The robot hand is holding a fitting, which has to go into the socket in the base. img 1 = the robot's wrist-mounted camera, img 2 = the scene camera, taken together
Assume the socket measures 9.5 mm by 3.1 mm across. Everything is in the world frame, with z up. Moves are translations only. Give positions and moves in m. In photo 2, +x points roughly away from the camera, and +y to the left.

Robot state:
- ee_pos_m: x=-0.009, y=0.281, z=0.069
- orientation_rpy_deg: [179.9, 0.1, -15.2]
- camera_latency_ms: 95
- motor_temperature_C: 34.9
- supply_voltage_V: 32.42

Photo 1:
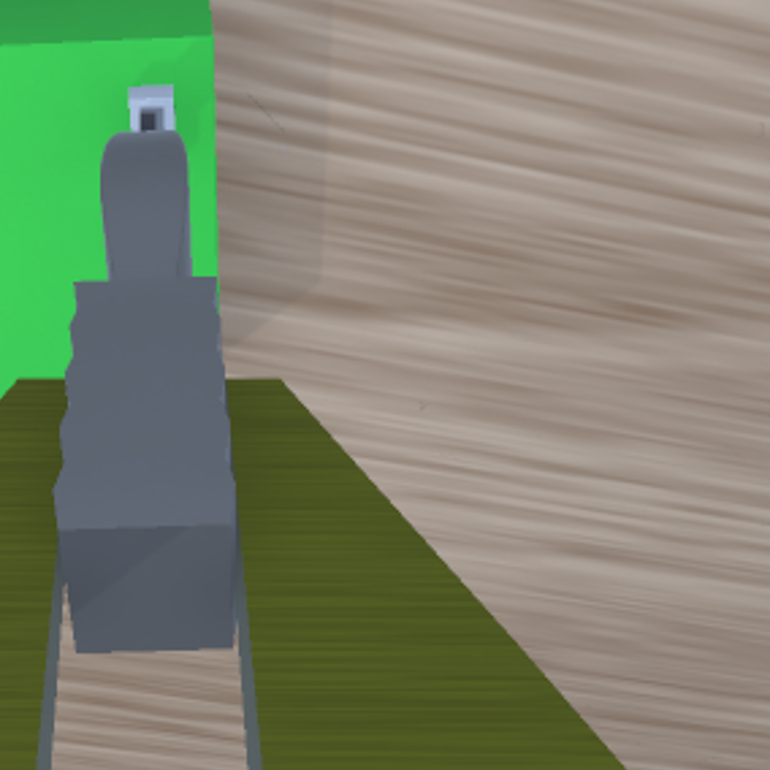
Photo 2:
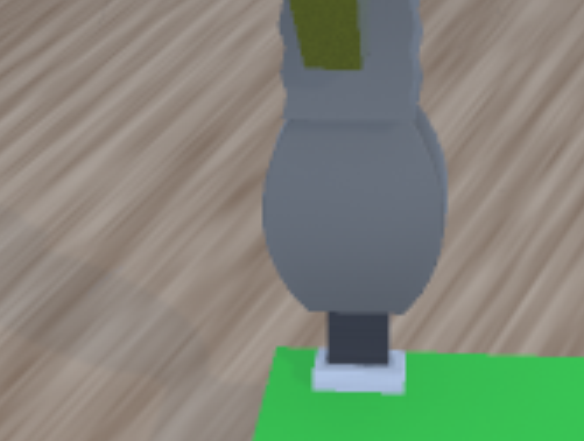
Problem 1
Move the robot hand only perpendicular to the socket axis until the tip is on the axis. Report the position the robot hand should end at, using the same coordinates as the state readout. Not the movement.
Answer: x=-0.009, y=0.281, z=0.069

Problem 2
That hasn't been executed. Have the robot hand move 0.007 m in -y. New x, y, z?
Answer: x=-0.009, y=0.274, z=0.069
